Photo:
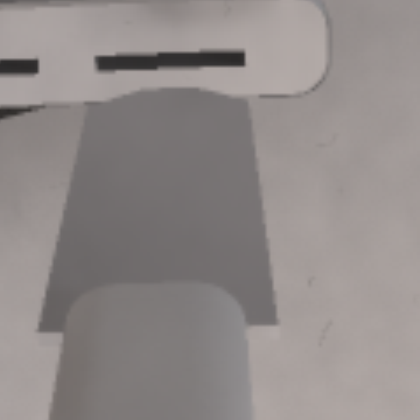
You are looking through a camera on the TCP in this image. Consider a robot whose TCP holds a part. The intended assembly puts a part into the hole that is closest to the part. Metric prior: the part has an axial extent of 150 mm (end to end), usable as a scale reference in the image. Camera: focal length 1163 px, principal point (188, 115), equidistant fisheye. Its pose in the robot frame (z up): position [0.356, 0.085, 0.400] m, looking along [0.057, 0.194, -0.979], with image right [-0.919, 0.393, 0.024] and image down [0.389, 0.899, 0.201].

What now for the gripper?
It's lined up and straight, so slide it straight in.

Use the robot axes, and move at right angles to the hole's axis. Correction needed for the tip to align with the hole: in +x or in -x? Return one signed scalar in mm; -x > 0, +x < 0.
0.0

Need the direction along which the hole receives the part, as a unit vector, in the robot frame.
[-0.09, -0.14, -0.99]

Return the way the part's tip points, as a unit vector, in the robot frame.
[-0.09, -0.14, -0.99]

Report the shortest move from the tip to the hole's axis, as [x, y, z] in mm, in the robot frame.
[0.0, 0.0, 0.0]

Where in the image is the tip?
(168, 90)

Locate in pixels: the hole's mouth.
(170, 60)

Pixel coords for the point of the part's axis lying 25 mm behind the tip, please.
(165, 152)

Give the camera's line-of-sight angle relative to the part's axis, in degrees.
20.1

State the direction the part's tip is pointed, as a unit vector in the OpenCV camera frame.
[0.00, -0.36, 0.93]

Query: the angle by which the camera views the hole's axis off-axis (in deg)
18.6

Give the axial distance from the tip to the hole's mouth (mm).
14.8

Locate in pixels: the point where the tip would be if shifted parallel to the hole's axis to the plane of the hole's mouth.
(170, 60)

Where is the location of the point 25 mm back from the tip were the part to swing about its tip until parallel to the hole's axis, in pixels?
(165, 152)

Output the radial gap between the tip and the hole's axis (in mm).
0.0
